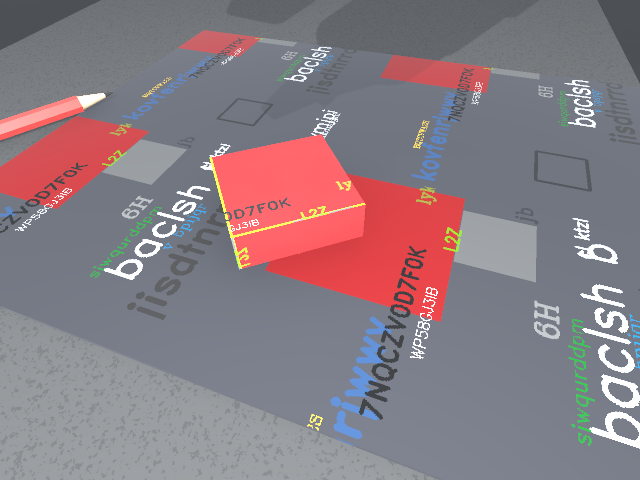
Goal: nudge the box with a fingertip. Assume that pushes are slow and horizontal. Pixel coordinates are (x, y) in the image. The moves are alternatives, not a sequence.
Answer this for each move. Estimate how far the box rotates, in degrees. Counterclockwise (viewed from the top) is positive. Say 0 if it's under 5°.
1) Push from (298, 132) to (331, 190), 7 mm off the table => -42
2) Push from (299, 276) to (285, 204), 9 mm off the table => 0
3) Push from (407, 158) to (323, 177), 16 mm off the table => 0
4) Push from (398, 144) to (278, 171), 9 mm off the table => 30
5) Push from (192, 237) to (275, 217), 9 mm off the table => 37
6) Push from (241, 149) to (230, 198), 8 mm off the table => 34
